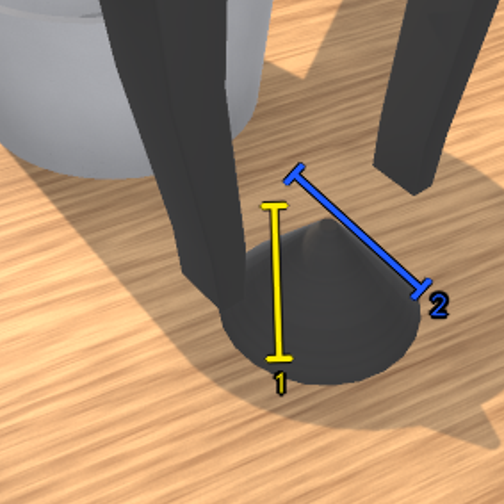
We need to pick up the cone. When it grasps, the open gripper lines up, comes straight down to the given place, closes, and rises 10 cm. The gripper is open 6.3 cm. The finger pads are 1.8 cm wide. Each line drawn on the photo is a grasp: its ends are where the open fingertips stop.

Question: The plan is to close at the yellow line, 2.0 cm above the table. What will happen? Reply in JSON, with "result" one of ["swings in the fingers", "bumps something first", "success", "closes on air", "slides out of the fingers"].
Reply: {"result": "slides out of the fingers"}
